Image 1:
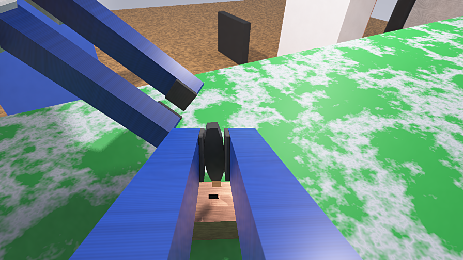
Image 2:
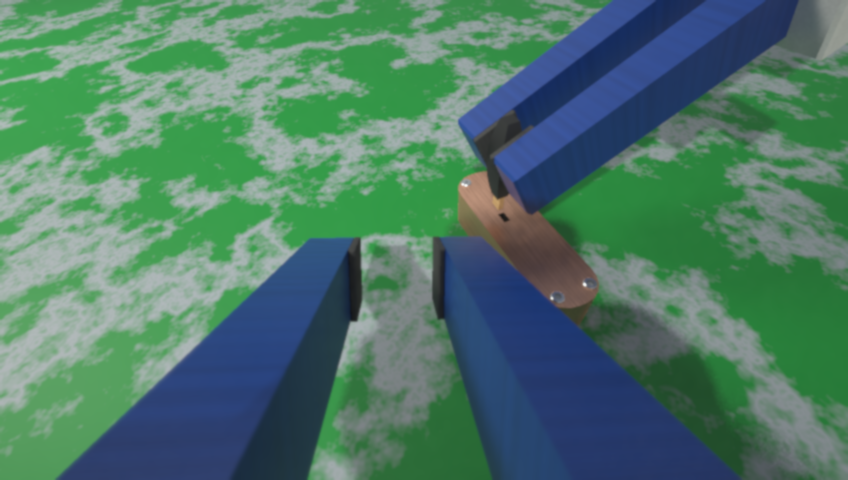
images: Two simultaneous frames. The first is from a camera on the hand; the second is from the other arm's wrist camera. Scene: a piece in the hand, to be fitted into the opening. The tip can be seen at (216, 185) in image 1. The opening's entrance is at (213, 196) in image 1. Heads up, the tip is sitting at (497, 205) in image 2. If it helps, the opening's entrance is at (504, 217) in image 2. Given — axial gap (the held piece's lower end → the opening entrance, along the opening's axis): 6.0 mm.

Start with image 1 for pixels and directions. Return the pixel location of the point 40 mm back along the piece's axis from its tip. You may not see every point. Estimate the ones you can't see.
(212, 125)
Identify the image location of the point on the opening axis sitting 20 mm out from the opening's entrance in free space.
(213, 172)
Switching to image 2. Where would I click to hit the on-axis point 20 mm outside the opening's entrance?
(510, 179)
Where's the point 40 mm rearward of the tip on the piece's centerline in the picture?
(510, 120)
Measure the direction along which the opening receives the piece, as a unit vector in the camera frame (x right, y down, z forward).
[0.05, 0.66, 0.75]
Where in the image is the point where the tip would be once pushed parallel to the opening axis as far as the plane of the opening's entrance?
(496, 216)
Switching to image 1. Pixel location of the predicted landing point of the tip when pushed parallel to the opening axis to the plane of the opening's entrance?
(216, 192)
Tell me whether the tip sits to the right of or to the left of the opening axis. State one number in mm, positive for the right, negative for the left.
2
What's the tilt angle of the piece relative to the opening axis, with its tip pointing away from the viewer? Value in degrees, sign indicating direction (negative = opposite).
-2
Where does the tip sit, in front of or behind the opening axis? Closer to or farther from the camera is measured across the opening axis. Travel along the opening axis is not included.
behind
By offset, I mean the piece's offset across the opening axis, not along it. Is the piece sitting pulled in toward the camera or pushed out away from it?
Pushed out away from the camera, 3 mm.
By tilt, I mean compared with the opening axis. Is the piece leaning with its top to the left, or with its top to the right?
Top to the left
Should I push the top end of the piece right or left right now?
Right
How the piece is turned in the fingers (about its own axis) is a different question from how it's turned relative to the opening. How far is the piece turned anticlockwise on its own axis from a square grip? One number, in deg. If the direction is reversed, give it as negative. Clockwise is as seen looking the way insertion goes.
0
